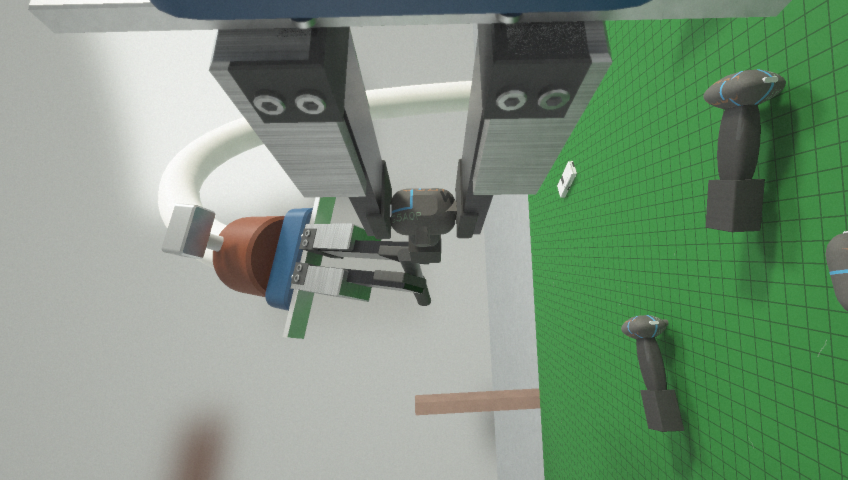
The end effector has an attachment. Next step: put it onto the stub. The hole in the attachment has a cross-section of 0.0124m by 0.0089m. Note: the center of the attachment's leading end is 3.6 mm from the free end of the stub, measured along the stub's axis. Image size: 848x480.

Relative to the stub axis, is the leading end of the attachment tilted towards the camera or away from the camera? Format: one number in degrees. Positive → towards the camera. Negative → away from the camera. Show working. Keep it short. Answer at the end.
If it were straight, the attachment would be seen about 17° from end-on
It's seen about 16° from end-on
Its back end leans 17 - 16 = 1° towards the camera, so its leading end points away from the camera
=> -1
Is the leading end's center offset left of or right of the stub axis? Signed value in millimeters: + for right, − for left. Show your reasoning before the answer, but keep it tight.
Leading end at [425, 251], stub at [406, 254]
Gap along the axis ≈ 3.6 mm
Pushed straight on, it lands at [426, 253]
Its miss has a component of 18.9 px right
Scale that way ≈ 1.69 px/mm
Offset = 18.9 / 1.69 = 11.2 mm
=> 11.2
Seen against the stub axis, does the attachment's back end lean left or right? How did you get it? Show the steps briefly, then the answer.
Leading end at [425, 251]
50 mm back along its center line: [423, 221]
If it were straight, that would be at [419, 221]
The difference has a component of 4.0 px right
At about 2.15 px/mm, that's 4.0 / 2.15 = 1.9 mm
Its back end leans asin(1.9 / 50) = 2° that way, so its leading end points left
=> right
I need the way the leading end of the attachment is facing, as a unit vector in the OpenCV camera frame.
[0.02, 0.31, 0.95]
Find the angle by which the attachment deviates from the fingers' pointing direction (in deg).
0°
